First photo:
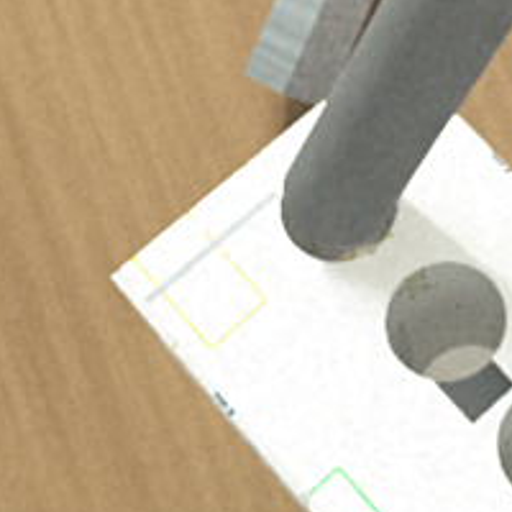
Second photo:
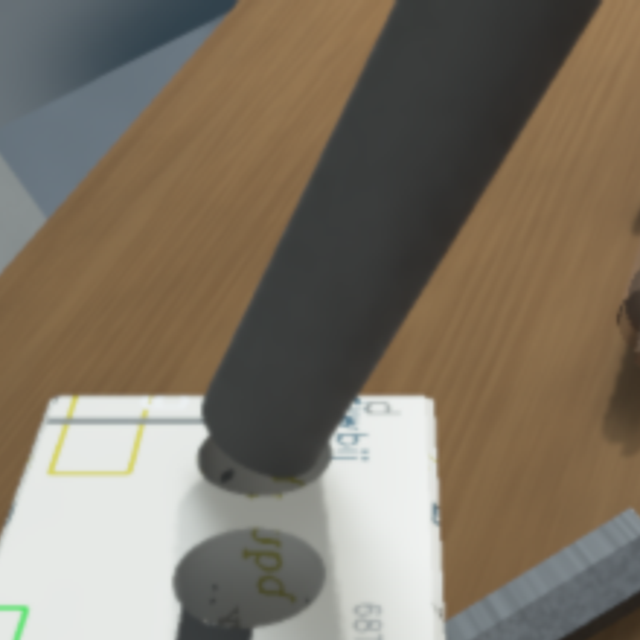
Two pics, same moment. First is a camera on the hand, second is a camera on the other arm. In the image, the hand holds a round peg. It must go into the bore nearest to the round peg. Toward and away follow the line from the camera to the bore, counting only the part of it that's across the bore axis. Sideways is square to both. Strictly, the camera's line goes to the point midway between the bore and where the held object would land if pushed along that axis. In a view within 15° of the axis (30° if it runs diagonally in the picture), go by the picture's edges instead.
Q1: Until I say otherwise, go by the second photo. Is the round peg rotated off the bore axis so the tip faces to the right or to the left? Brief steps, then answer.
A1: Tip at (261, 428)
30 mm back along its center line: (424, 132)
If it were straight, that would be at (227, 57)
The difference has a component of 188.4 px to the right
At about 14.39 px/mm, that's 188.4 / 14.39 = 13.1 mm
Its back end leans asin(13.1 / 30) = 26° that way, so its tip points to the left
Final answer: Left
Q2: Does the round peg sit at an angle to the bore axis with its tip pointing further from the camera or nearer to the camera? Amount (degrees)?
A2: Further, 12°
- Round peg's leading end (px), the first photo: (335, 196)
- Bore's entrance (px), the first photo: (338, 204)
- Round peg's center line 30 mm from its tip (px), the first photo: (438, 27)
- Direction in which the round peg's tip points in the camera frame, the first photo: [-0.42, 0.60, 0.68]
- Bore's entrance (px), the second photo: (264, 454)
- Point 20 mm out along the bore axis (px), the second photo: (244, 237)
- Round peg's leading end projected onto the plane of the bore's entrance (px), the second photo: (264, 455)
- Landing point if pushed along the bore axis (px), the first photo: (338, 205)
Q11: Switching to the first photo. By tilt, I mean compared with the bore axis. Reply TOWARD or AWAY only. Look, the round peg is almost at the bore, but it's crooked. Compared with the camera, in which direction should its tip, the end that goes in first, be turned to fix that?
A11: AWAY
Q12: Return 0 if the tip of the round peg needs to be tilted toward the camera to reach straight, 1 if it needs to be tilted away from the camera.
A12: 1
